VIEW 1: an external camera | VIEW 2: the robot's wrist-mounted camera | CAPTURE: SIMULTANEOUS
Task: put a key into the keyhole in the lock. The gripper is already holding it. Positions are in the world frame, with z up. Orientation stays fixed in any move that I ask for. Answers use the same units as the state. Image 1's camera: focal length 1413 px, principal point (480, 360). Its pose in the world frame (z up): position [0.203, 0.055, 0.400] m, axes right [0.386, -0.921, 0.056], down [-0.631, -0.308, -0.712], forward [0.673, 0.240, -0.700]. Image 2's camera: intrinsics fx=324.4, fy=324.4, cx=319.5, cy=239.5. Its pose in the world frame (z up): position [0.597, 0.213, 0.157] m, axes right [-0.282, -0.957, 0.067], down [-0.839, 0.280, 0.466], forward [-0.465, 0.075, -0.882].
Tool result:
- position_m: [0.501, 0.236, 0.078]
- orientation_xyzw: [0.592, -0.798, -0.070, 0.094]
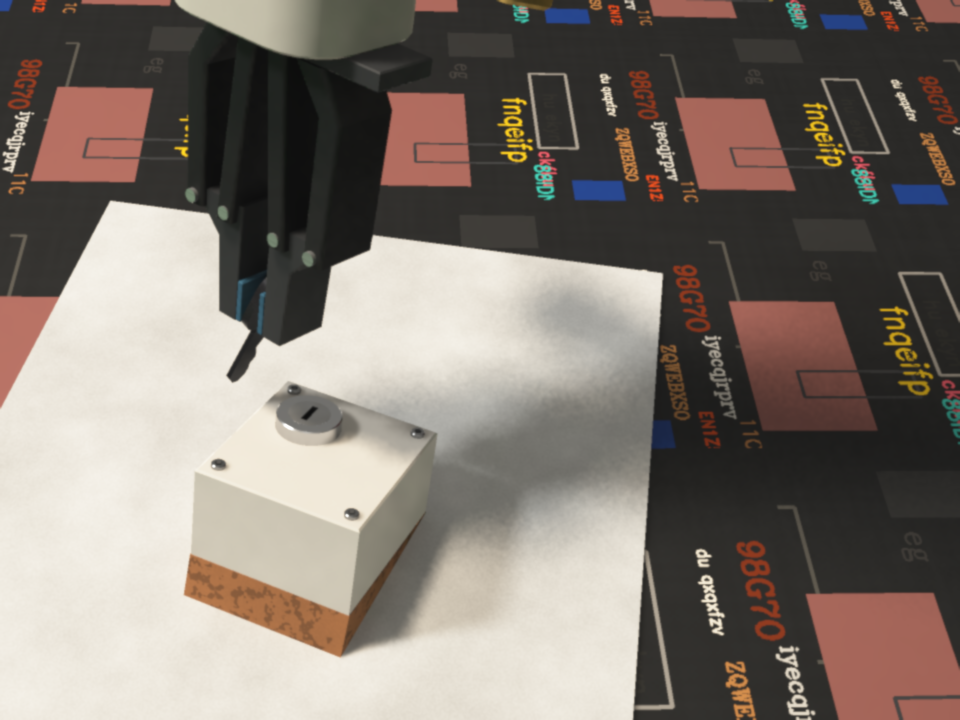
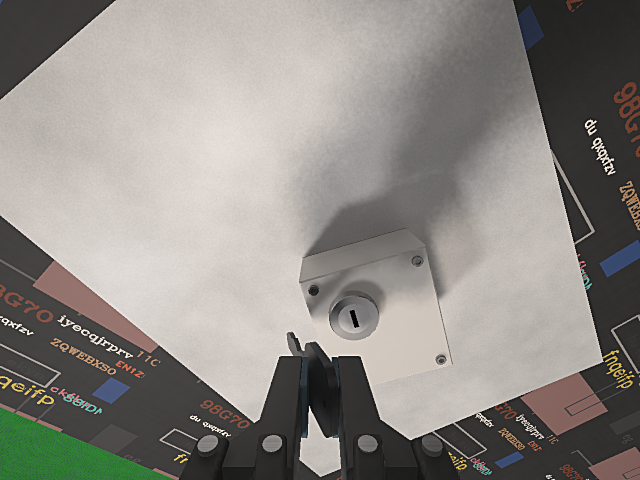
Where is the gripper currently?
[0.501, 0.236, 0.078]
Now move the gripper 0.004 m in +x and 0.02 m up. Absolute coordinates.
[0.505, 0.236, 0.098]
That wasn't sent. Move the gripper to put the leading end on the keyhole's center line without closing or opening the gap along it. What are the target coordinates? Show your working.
Now at [0.501, 0.236, 0.078]
Move by [-0.001, -0.031, 0.000]
x: 0.501 - 0.001 = 0.500
y: 0.236 - 0.031 = 0.205
z: 0.078 + 0.000 = 0.078
=> [0.500, 0.205, 0.078]
